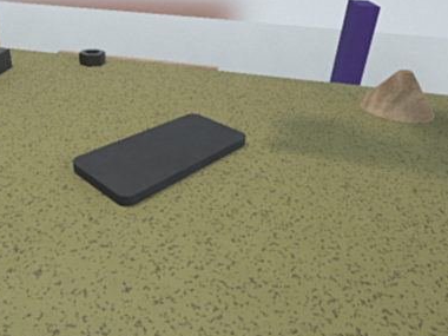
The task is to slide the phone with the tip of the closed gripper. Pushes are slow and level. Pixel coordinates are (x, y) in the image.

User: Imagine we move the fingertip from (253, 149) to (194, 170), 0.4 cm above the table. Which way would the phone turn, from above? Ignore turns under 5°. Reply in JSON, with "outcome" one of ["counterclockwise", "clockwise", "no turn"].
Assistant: {"outcome": "no turn"}
